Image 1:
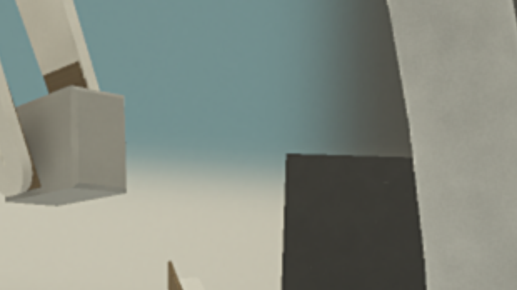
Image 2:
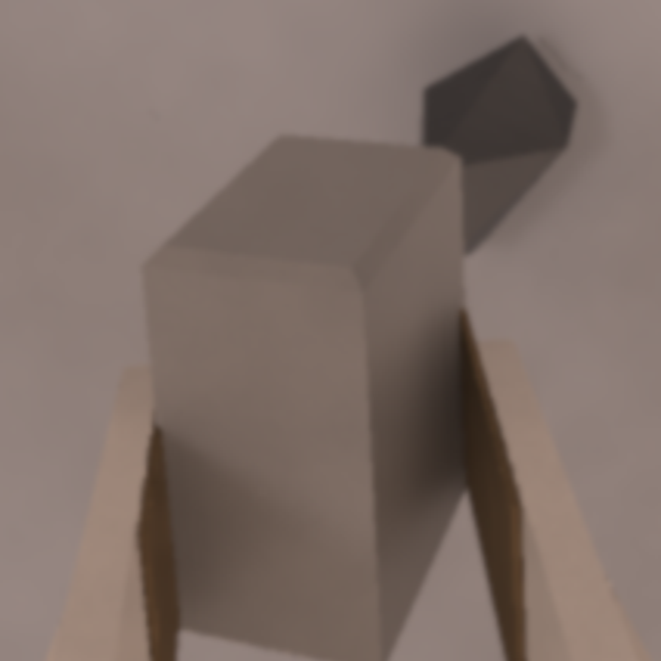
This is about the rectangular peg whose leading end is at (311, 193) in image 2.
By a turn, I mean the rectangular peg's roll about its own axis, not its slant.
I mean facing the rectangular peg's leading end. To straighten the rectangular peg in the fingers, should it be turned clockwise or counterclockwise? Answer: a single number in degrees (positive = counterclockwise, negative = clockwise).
22.5
